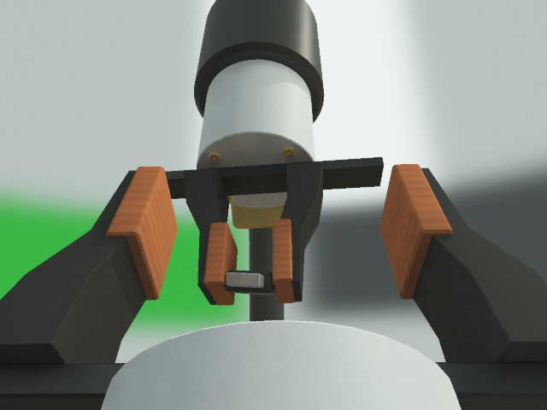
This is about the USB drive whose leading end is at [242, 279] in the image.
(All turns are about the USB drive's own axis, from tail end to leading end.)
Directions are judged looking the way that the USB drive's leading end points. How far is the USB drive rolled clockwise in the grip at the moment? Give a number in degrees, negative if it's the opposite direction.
-5
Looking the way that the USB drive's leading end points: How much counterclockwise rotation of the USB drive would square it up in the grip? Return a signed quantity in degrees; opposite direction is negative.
-5
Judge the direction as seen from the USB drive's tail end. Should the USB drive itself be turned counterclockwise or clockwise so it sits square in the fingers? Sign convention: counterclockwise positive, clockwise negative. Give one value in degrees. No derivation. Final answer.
-5
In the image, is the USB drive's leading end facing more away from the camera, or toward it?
Toward
